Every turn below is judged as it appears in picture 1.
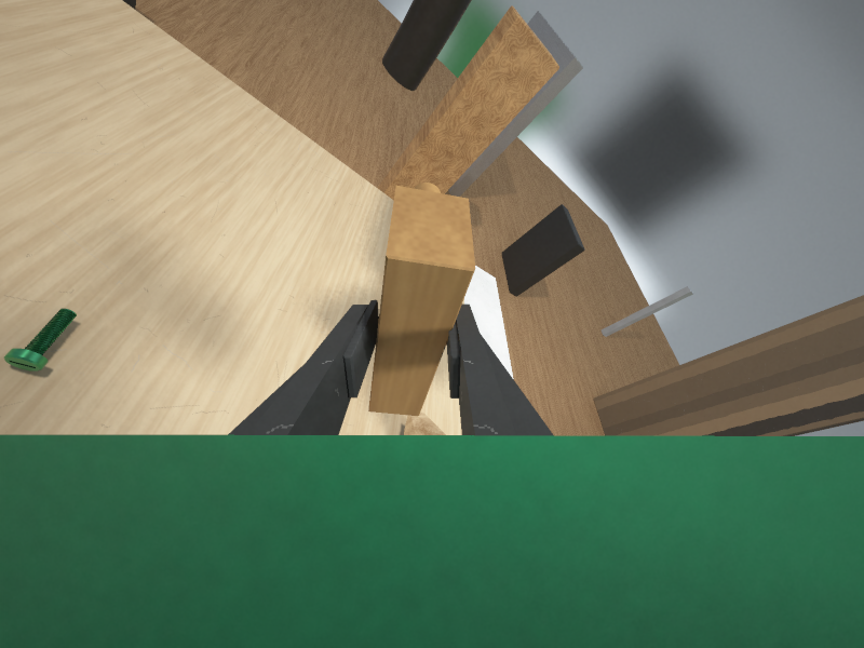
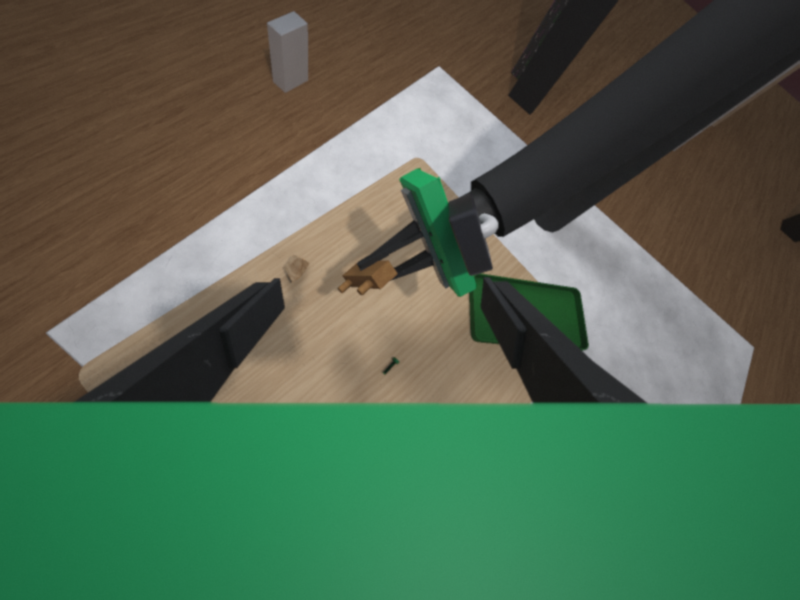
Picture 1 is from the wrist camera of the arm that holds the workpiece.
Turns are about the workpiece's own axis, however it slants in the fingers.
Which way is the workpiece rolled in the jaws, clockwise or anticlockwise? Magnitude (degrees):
Clockwise, 11°

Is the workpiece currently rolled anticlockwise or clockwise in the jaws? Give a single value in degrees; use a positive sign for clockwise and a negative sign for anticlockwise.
+11
